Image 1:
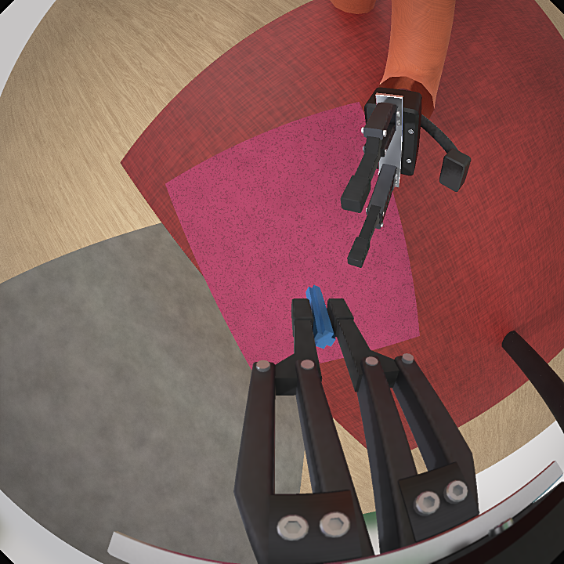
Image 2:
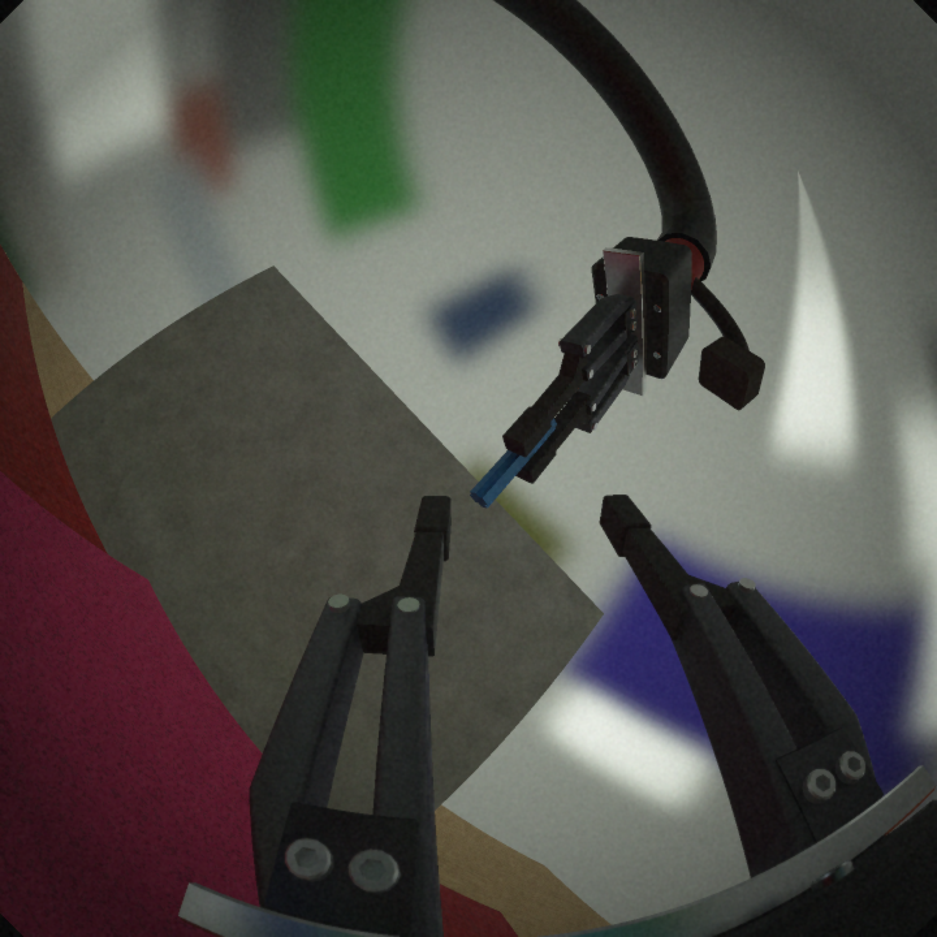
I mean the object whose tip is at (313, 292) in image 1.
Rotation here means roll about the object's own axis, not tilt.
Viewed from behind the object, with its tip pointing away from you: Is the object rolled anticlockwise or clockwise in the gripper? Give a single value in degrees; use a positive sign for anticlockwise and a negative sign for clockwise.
-24

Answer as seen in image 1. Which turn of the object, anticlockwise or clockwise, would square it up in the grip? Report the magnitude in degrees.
24° anticlockwise

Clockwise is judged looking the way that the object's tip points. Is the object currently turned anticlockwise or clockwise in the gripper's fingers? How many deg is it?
24° clockwise
